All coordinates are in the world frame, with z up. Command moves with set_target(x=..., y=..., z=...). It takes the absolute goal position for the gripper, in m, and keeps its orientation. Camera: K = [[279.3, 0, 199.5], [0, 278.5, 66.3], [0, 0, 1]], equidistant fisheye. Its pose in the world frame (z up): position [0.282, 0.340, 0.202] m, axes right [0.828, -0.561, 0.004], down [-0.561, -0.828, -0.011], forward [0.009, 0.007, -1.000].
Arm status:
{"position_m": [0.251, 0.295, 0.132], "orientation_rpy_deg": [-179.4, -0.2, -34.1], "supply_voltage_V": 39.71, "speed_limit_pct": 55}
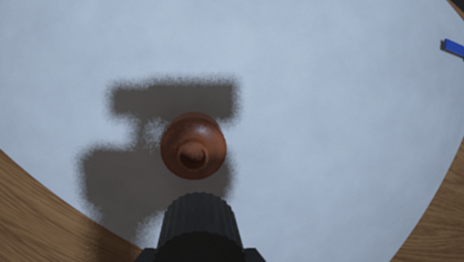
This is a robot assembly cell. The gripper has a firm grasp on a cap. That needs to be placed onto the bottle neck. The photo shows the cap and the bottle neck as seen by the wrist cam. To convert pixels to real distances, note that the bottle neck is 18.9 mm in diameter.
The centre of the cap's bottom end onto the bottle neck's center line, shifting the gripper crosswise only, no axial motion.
set_target(x=0.249, y=0.299, z=0.132)
